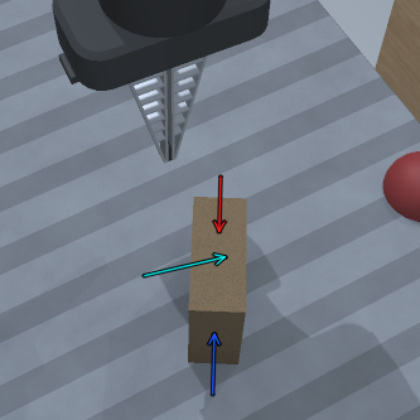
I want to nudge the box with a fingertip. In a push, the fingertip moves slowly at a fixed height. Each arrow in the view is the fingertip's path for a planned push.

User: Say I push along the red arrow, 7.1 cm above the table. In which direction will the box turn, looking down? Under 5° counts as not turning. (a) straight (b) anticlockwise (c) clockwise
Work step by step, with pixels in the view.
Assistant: The push goes from (220, 176) to (219, 231).
In the view, it goes mostly down.
The center of mass is at (216, 282). Projected to the push's height, it's at (217, 264).
The push's line passes through the center of mass.
Pushing down, through the center of mass, slides it with almost no turn.
Answer: a
